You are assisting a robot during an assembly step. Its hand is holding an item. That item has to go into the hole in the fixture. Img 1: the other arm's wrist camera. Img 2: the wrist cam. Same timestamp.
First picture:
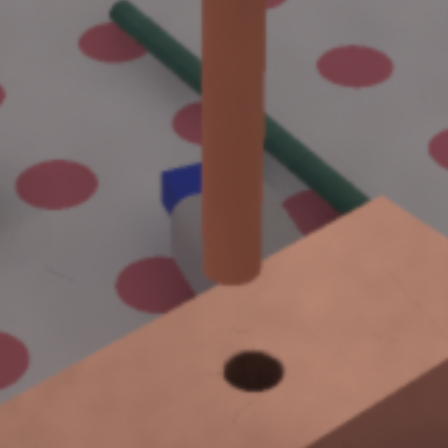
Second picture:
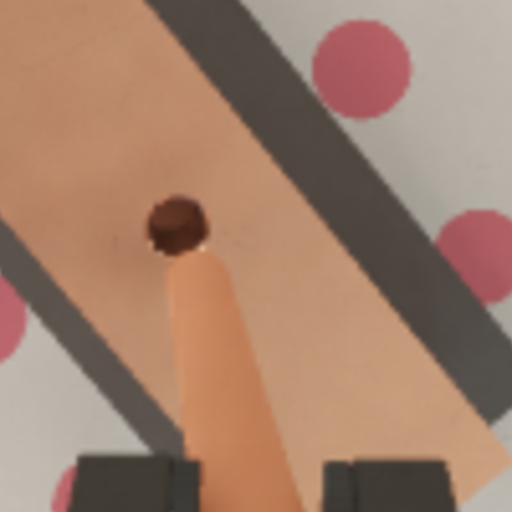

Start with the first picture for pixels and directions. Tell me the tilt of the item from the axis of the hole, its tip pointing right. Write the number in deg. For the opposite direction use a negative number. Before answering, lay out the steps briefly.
Tip at x=231, y=267
30 mm back along its center line: x=233, y=81
If it were straight, that would be at x=233, y=85
The difference has a component of 0.2 px left
At about 7.87 px/mm, that's 0.2 / 7.87 = 0.0 mm
Its rear end leans asin(0.0 / 30) = 0° that way
Answer: 0

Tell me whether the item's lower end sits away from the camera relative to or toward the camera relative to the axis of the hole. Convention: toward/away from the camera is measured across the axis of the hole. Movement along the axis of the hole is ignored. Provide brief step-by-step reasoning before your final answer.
Tip at x=231, y=267, hole at x=253, y=370
Gap along the axis ≈ 20.3 mm
Pushed straight in, it lands at x=230, y=376
Its miss has a component of 6.9 px toward the camera
Scale that way ≈ 4.75 px/mm
Offset = 6.9 / 4.75 = 1.5 mm
Answer: Toward

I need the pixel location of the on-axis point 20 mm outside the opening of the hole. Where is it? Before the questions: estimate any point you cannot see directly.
x=255, y=262

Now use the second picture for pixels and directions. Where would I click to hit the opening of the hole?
x=177, y=227

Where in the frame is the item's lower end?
x=197, y=281

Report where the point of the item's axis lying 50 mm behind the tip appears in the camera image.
x=221, y=389

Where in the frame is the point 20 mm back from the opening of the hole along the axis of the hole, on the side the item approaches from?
x=187, y=255

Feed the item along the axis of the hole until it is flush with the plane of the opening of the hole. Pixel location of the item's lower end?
x=187, y=251

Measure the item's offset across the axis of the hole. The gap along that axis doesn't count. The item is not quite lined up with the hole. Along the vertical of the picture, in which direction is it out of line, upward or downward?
Downward

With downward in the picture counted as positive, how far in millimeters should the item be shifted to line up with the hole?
-3.3 mm
